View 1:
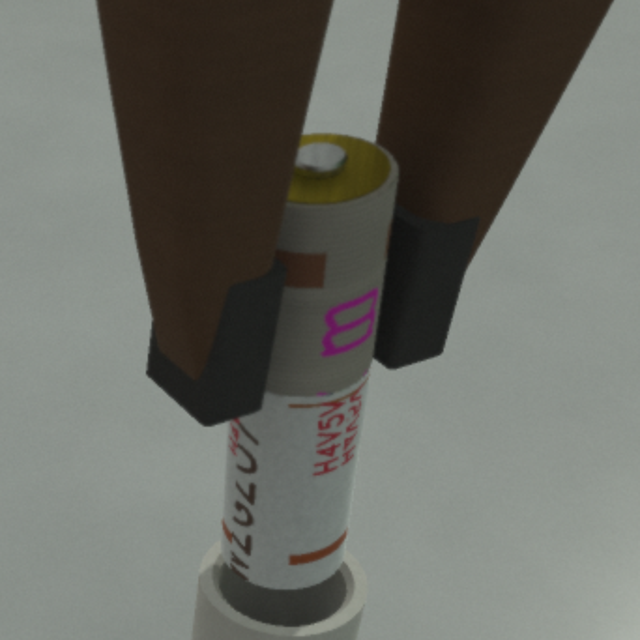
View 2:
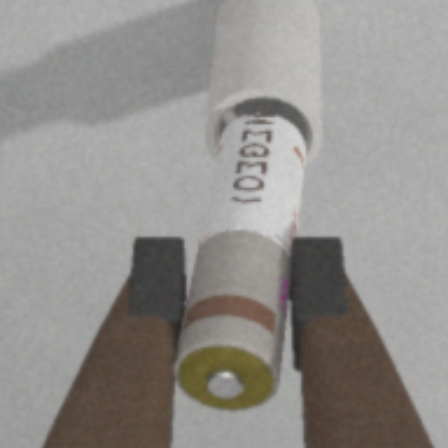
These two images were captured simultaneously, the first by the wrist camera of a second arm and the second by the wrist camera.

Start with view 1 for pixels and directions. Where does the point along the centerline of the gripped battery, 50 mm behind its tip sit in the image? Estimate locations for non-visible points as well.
[318, 167]

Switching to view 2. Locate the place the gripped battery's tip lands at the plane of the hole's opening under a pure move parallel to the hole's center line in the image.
[263, 132]

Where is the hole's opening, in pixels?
[263, 137]

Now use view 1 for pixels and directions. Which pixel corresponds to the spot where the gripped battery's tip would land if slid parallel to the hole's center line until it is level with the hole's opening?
[277, 573]

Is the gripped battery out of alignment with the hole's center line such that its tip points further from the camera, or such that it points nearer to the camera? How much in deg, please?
further, 3°

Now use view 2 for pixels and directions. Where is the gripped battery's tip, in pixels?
[262, 147]

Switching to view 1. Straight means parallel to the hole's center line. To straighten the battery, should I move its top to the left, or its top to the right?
Top to the right

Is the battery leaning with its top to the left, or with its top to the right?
Top to the left

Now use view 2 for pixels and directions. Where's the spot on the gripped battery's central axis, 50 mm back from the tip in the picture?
[225, 379]

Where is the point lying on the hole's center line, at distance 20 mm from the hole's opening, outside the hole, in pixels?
[259, 215]

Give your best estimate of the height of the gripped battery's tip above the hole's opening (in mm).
3.9 mm

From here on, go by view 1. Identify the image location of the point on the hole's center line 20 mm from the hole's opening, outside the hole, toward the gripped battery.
[305, 446]

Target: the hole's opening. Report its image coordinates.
[282, 578]

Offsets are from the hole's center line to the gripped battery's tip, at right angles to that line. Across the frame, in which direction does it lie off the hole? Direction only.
left

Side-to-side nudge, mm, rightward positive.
0.6 mm

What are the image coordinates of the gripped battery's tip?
[281, 549]
